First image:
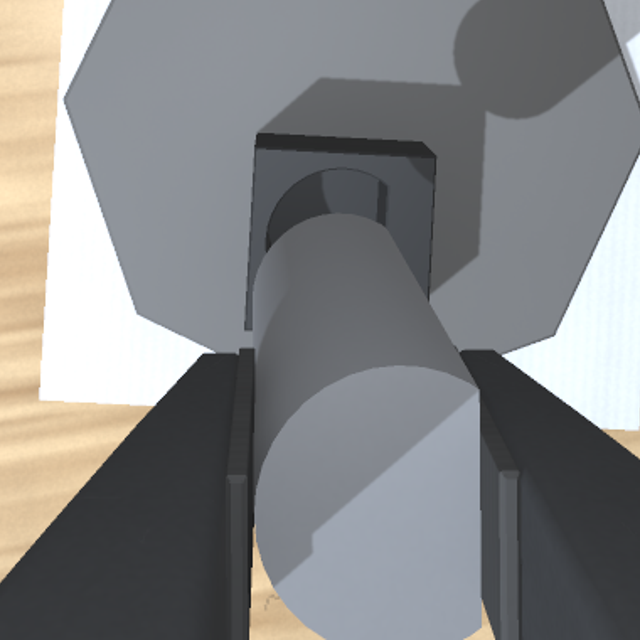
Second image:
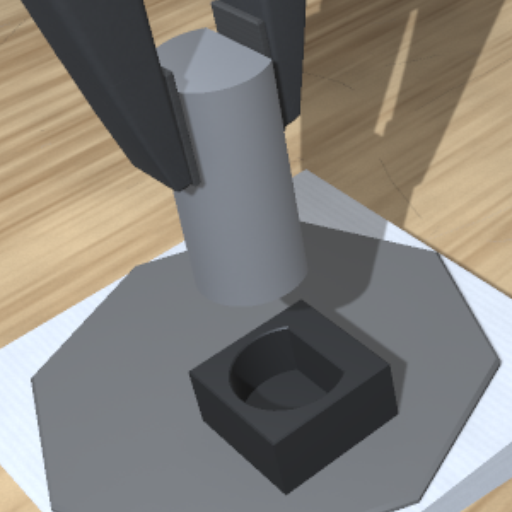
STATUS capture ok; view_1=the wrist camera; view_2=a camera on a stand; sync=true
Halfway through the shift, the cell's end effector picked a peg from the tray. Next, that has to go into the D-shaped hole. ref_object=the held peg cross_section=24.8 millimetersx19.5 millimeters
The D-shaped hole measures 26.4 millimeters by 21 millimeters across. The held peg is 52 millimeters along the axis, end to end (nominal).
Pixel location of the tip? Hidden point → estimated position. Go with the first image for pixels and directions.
(338, 299)
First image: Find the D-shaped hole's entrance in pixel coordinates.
(340, 243)
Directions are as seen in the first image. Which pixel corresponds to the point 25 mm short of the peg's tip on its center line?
(359, 375)
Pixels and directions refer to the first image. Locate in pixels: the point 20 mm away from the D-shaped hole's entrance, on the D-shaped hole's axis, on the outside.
(349, 279)
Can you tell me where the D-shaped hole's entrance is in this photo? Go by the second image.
(287, 366)
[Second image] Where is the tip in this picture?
(252, 268)
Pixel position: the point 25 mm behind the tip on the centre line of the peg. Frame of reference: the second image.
(232, 172)
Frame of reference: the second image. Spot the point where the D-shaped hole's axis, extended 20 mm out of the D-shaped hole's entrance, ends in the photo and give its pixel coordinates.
(272, 300)
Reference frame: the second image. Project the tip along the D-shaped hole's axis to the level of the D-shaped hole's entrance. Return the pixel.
(277, 371)
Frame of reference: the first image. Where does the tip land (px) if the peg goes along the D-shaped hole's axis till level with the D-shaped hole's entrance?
(326, 240)
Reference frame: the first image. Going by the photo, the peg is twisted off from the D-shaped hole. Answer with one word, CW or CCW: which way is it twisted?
CCW
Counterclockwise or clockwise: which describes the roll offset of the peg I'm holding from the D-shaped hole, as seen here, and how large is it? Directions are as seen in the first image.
Counterclockwise, 4°.
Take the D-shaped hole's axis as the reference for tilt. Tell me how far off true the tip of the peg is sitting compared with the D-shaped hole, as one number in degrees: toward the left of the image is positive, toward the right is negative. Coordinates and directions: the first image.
2°
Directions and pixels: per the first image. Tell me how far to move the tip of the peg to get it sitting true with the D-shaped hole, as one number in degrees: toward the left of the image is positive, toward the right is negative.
-2°
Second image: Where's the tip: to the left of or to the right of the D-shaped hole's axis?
Left
